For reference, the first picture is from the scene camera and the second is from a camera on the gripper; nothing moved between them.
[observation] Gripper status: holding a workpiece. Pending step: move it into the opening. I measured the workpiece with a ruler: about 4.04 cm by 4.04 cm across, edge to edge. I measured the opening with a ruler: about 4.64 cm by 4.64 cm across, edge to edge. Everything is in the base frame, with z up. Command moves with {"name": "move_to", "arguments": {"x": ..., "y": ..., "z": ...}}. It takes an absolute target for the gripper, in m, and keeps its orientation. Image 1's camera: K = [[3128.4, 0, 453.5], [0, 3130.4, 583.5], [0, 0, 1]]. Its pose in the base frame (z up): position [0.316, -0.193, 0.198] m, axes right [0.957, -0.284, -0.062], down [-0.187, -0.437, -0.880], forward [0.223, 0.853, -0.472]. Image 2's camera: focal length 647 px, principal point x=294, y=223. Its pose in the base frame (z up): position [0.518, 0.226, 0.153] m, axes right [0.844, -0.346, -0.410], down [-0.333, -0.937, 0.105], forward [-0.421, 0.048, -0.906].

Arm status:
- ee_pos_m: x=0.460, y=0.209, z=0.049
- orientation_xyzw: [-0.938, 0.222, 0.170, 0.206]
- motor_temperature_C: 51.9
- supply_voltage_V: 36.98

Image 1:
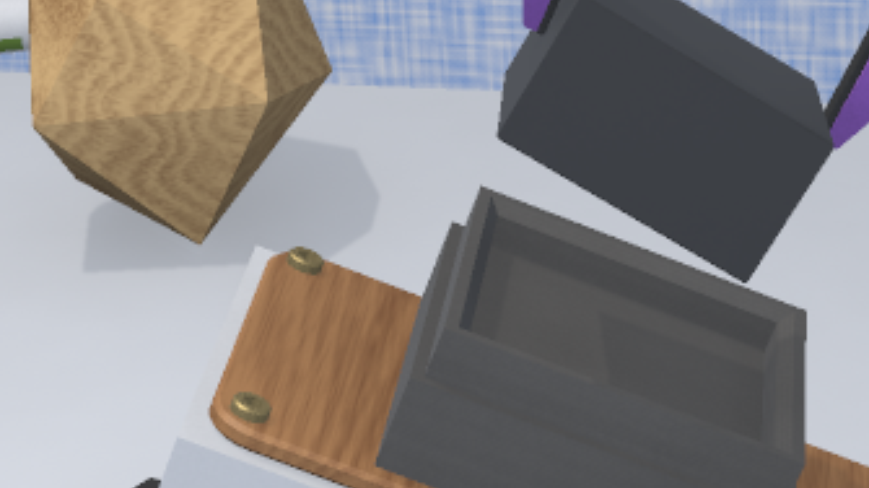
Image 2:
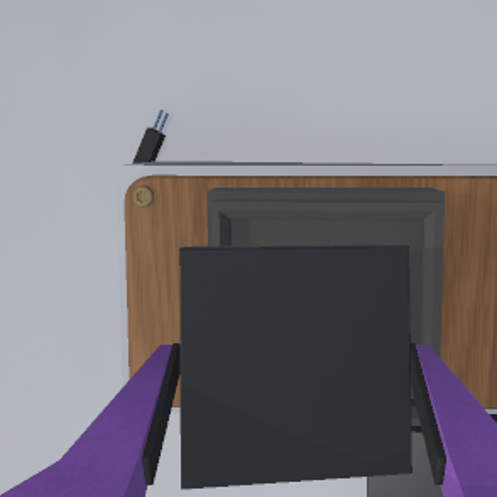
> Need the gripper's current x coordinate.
0.460
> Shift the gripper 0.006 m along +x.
{"name": "move_to", "arguments": {"x": 0.466, "y": 0.209, "z": 0.049}}
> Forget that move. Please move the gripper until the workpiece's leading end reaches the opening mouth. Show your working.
Now at x=0.460, y=0.209, z=0.049
Move by x=0.001, y=0.000, z=-0.022
x: 0.460 + 0.001 = 0.461
y: 0.209 + 0.000 = 0.209
z: 0.049 - 0.022 = 0.027
Answer: {"name": "move_to", "arguments": {"x": 0.461, "y": 0.209, "z": 0.027}}
